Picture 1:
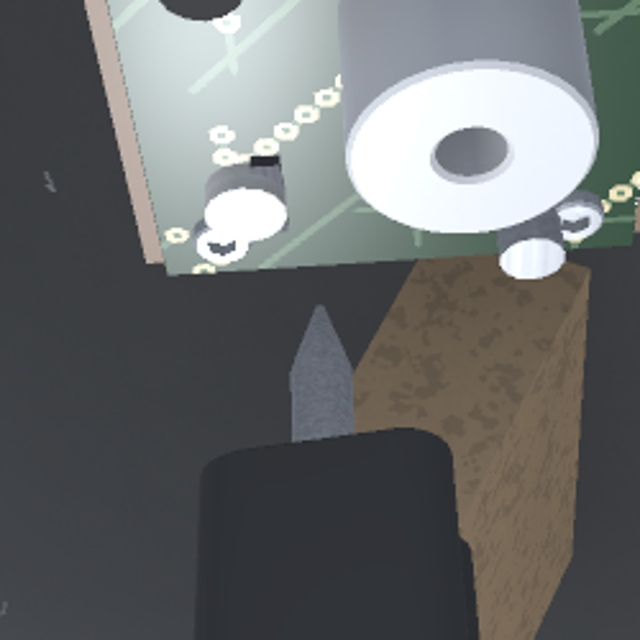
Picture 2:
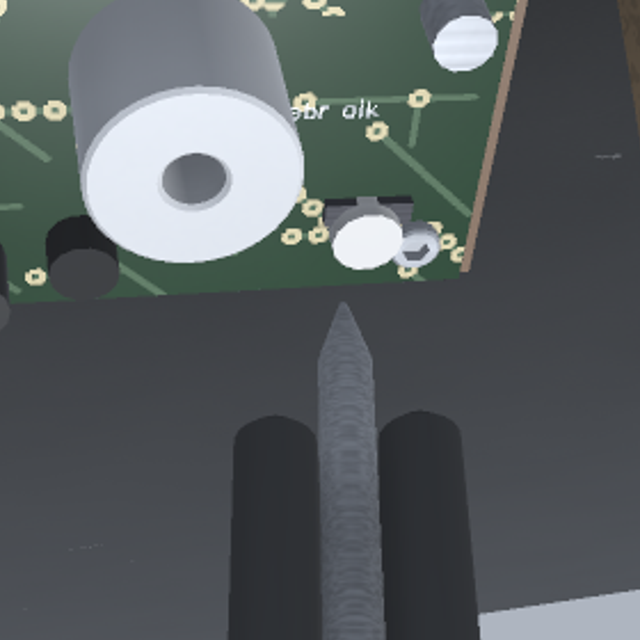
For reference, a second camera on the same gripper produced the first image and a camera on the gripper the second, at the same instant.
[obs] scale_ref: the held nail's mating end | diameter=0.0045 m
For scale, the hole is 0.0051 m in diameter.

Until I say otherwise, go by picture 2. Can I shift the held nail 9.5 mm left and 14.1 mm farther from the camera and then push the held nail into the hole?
No. That move goes the wrong way. Tilt the held nail's tail end 9 degrees right, pivoting on its tip. Move the held nail 9.5 mm left and 14.1 mm closer to the camera. Then guide it straight in.
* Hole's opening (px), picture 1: (472, 156)
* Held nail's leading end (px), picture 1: (320, 308)
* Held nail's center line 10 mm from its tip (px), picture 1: (322, 406)
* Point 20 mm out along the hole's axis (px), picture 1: (497, 395)
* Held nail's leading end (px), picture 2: (343, 304)
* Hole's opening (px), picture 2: (194, 182)
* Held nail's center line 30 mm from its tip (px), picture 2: (352, 597)
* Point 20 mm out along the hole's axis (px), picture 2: (229, 366)
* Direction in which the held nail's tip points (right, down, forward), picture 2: [-0.02, -0.77, 0.64]
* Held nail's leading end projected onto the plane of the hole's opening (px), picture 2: (337, 281)
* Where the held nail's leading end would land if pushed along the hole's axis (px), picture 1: (318, 277)

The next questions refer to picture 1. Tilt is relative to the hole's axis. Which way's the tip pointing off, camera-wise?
Away from the camera.

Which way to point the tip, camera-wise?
Toward the camera.
